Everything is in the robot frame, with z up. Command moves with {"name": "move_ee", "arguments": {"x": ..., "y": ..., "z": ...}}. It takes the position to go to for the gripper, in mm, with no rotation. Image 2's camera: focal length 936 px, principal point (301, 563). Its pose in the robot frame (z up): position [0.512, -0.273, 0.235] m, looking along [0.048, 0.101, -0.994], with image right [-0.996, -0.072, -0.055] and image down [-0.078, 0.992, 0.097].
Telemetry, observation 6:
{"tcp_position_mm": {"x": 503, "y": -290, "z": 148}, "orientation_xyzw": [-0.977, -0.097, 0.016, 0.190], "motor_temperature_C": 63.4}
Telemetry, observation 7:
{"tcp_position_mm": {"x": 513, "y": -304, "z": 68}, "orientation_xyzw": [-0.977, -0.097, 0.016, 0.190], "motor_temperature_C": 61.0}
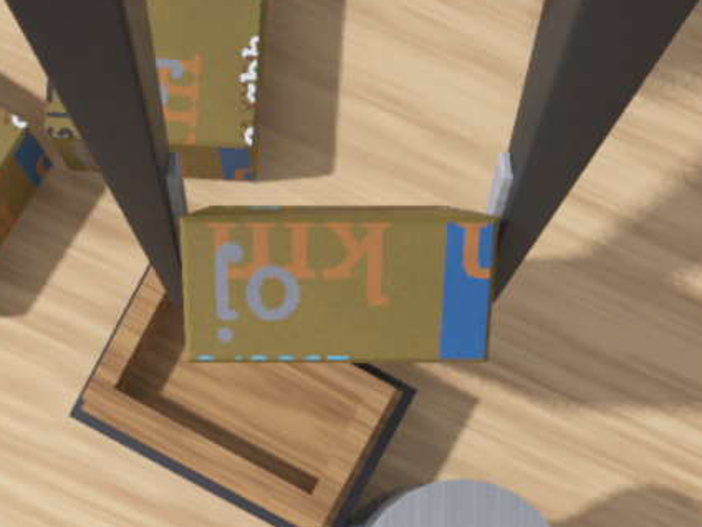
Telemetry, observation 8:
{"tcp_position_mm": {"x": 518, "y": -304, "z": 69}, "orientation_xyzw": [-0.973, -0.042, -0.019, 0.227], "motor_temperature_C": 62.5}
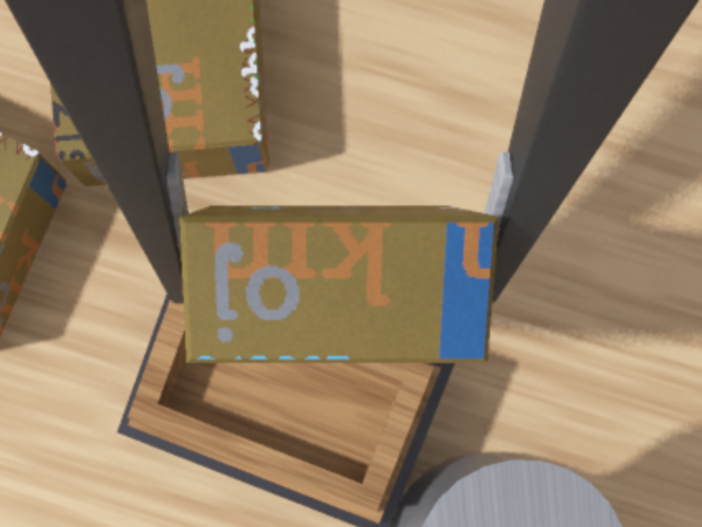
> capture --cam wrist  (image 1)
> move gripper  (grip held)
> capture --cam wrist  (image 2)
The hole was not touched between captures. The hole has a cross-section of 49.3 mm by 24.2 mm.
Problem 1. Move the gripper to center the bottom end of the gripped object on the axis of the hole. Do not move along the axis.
{"name": "move_ee", "arguments": {"x": 528, "y": -278, "z": 69}}
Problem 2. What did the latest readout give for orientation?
[-0.973, -0.042, -0.019, 0.227]
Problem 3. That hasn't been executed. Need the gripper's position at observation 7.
{"x": 513, "y": -304, "z": 68}
